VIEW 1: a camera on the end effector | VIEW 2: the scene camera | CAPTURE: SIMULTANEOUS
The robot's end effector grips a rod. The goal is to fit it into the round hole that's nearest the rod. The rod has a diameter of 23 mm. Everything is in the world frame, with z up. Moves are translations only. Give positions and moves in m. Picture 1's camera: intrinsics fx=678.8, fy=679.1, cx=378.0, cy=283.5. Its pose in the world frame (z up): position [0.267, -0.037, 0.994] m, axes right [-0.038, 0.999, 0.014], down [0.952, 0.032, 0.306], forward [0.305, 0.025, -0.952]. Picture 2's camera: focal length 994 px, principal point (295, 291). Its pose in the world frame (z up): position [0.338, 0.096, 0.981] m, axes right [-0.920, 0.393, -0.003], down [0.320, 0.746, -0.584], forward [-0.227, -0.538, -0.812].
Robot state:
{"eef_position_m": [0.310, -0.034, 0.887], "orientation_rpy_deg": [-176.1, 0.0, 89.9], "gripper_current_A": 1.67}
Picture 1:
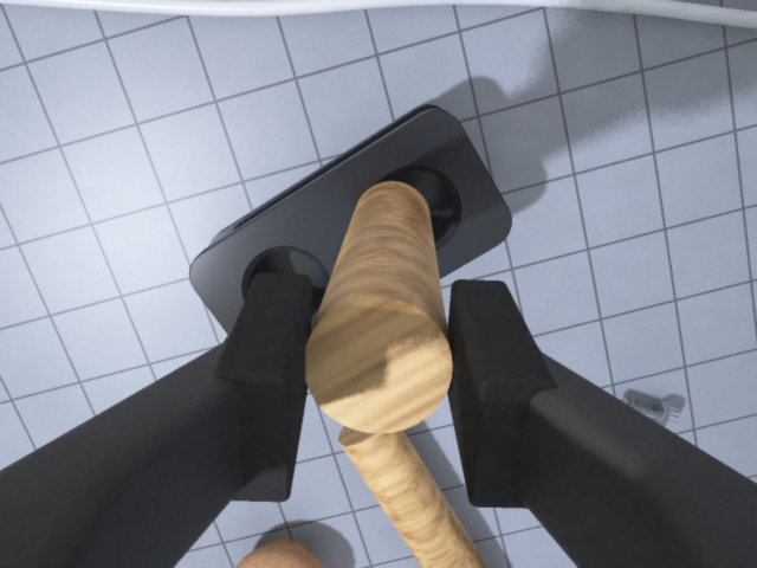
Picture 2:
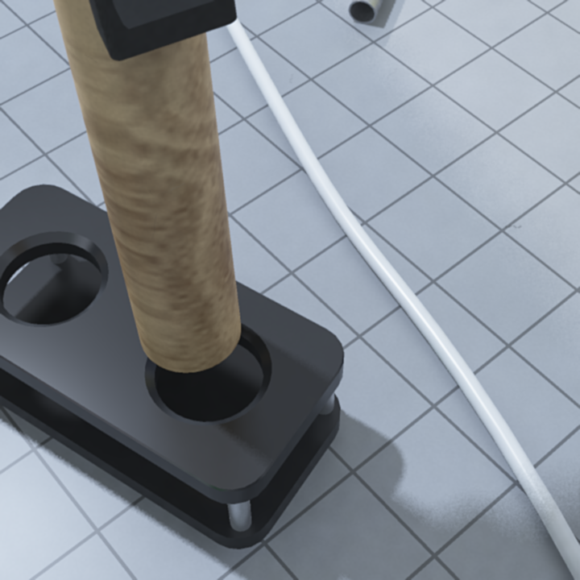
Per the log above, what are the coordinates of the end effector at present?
[0.310, -0.034, 0.887]
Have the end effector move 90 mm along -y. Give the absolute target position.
[0.310, -0.124, 0.887]
